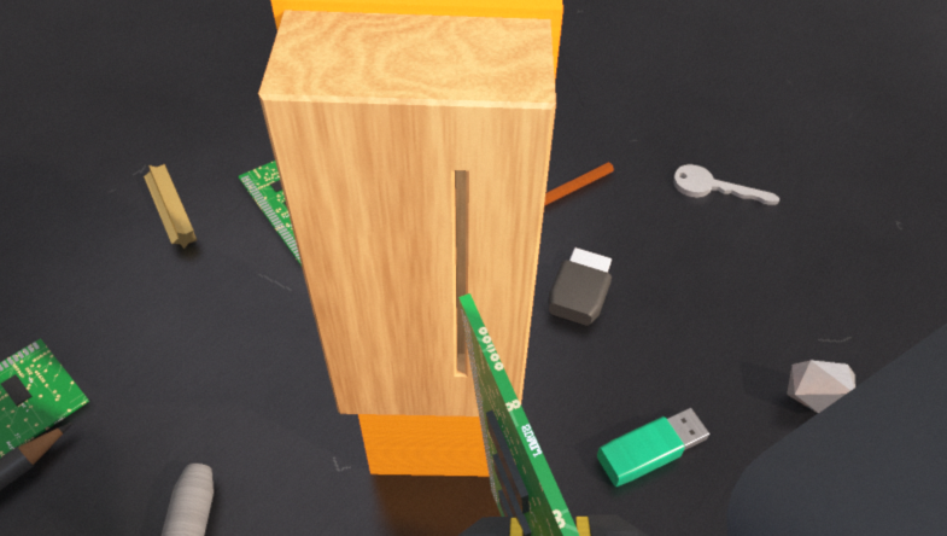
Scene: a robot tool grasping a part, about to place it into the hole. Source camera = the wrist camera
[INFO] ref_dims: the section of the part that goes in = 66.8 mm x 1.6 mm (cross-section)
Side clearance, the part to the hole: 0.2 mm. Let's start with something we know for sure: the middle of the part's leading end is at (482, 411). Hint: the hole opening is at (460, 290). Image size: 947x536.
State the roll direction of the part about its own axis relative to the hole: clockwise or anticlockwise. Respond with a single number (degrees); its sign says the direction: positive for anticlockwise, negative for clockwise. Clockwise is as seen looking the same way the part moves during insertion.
6
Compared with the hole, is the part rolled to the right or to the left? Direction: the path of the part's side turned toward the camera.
Left
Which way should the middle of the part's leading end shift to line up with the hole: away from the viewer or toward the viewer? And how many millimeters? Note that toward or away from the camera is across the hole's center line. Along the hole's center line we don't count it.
Away, 13.0 mm
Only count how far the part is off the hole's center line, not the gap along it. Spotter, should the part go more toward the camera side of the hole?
No
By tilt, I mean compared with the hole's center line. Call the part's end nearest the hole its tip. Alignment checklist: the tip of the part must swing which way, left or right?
right
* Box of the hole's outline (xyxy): [454, 176, 465, 373]
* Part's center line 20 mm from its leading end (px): (530, 525)
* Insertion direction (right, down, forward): [0.00, -0.77, 0.64]
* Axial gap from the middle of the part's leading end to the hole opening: 34.2 mm
